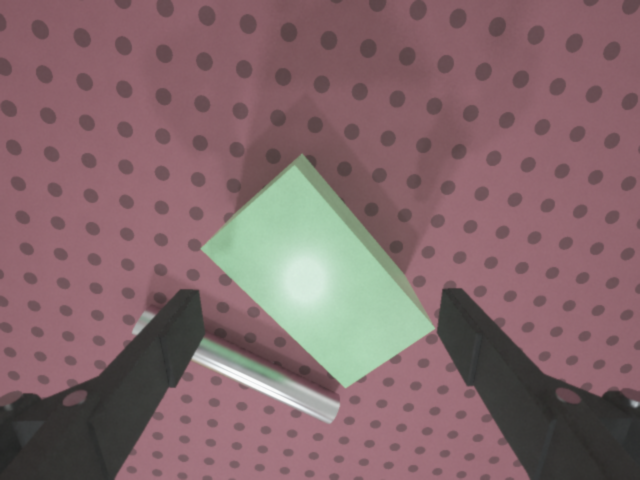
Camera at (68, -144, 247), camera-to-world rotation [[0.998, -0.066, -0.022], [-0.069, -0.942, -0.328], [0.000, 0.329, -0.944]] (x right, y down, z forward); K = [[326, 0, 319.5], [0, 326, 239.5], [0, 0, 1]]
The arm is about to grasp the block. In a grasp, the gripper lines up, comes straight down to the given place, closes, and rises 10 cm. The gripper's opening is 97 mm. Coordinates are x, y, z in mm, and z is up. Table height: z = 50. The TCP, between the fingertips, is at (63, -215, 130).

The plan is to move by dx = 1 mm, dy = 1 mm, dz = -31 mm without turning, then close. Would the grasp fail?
No
